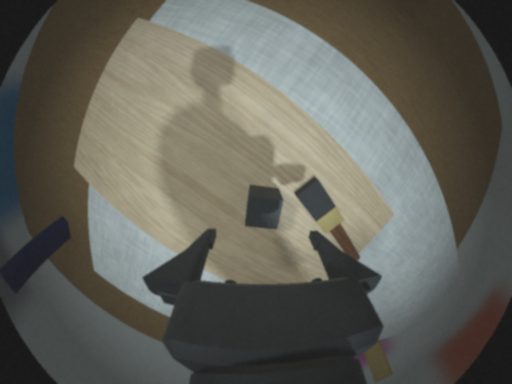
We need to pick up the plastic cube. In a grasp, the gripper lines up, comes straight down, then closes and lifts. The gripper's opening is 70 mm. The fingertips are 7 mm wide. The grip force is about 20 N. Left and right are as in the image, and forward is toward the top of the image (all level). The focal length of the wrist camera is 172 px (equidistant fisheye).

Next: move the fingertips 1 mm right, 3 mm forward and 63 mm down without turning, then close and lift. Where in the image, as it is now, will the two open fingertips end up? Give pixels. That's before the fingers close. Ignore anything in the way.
[228, 196] and [294, 198]

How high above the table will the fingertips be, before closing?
20 mm

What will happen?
It's held firmly, and lifts cleanly.
